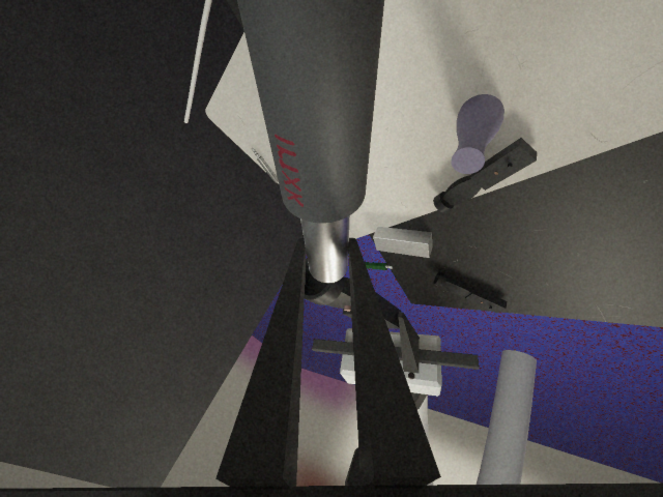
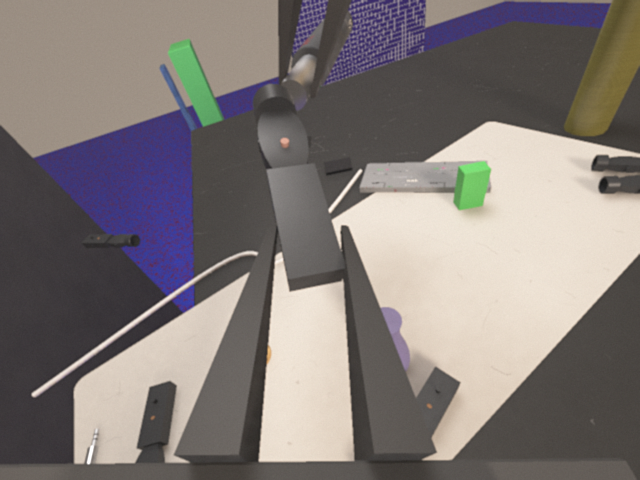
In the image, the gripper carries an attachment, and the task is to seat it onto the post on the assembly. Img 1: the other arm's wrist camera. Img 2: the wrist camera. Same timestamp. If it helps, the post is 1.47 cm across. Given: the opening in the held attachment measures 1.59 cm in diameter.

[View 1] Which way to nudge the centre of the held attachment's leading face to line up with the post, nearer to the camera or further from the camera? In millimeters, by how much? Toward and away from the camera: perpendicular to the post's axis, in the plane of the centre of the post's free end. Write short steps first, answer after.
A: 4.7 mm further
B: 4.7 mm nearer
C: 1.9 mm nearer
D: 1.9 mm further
View 1: leading end at (313, 276), post at (328, 265)
View 2: leading end at (272, 102), post at (292, 95)
Let g be the gap along the axis, d the offset away from view 1's camera, and s the offset to the right in view 1
s ≈ -6.4 mm
In view 1 it looks 4.1 mm out along the axis: 0.52 g - 0.85 d - 0.05 s = 4.1
In view 2 it looks 8.0 mm out along the axis: 0.45 g + 0.85 d - 0.28 s = 8.0
Solving: g = 10.3 mm, d = 1.9 mm
So: C
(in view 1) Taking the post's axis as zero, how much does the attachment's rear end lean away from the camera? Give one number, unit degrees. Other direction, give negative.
5
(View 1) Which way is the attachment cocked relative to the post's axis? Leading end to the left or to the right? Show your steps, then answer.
Leading end at (313, 276)
50 mm back along its center line: (361, 304)
If it were straight, that would be at (319, 321)
The difference has a component of 43.0 px to the right
At about 1.84 px/mm, that's 43.0 / 1.84 = 23.4 mm
Its rear end leans asin(23.4 / 50) = 28° that way, so its leading end points to the left
So: Left
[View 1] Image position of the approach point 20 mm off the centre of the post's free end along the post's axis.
(329, 289)
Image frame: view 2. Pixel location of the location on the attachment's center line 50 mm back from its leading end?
(292, 183)
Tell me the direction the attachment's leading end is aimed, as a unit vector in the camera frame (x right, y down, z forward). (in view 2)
[-0.23, -0.86, 0.46]
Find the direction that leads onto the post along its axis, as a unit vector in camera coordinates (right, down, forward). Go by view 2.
[0.21, -0.73, 0.65]
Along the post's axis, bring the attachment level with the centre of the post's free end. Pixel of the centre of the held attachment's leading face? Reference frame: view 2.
(279, 94)
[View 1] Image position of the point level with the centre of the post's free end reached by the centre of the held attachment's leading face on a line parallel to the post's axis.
(311, 263)
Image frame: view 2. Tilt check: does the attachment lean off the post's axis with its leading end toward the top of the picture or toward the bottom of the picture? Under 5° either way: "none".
Up
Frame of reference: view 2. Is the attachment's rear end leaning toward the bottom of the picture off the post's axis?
Yes
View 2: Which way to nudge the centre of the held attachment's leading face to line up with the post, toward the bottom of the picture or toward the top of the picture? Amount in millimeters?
Down, 0.2 mm
